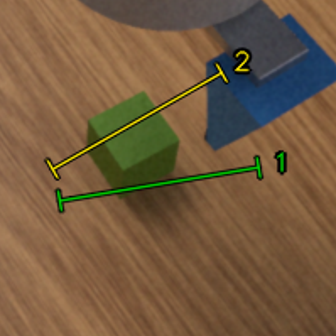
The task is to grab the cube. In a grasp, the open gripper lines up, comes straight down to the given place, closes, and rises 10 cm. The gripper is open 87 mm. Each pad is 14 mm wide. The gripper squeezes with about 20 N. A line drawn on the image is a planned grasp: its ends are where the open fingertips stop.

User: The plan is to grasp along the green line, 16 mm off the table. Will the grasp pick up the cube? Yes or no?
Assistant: No
